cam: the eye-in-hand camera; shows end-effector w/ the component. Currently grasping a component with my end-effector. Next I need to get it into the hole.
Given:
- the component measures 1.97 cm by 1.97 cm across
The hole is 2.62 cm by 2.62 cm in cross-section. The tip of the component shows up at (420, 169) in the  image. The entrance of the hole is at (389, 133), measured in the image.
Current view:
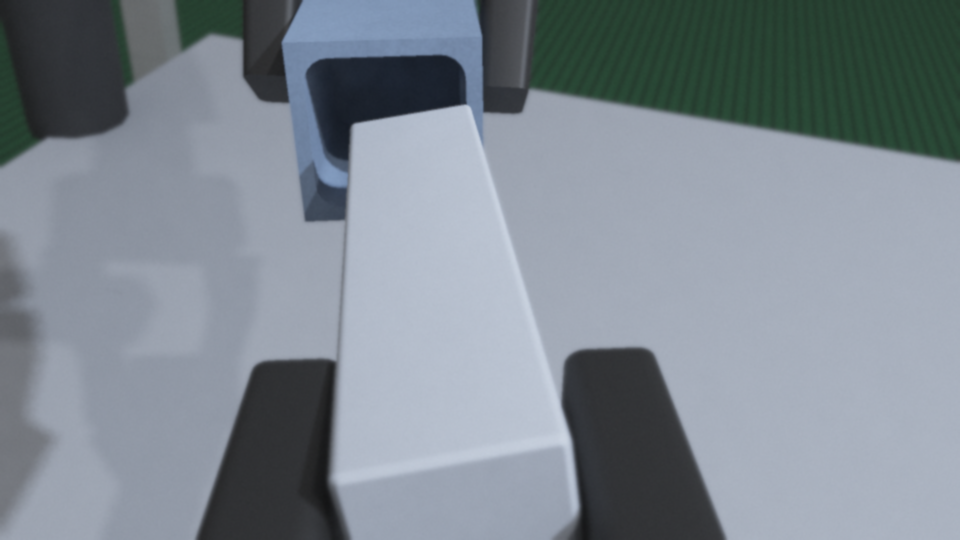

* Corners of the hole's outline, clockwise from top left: (300, 58), (465, 53), (469, 202), (318, 207)
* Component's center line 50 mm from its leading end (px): (440, 330)
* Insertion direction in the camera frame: [-0.06, -0.50, 0.87]
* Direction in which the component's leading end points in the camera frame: [-0.11, -0.48, 0.87]
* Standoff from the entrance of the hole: 3.5 mm
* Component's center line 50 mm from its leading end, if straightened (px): (419, 336)
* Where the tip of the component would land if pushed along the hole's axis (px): (420, 160)
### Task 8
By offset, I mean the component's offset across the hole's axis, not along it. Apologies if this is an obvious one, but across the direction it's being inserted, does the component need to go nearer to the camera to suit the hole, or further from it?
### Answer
nearer
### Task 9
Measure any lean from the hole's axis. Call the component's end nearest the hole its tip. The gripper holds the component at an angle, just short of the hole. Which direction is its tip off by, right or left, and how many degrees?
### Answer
Left, 2.7 degrees
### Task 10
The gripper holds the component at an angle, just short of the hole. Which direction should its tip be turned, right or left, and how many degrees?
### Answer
Right, 2.7 degrees
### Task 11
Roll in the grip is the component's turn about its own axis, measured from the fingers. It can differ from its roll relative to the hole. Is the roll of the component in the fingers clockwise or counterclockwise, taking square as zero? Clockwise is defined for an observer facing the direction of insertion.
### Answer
Counterclockwise
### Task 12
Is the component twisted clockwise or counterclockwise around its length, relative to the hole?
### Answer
Counterclockwise
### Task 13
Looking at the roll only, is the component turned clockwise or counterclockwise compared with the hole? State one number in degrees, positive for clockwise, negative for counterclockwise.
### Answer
-7.1
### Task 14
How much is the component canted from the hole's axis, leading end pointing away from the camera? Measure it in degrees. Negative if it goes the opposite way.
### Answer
1.0
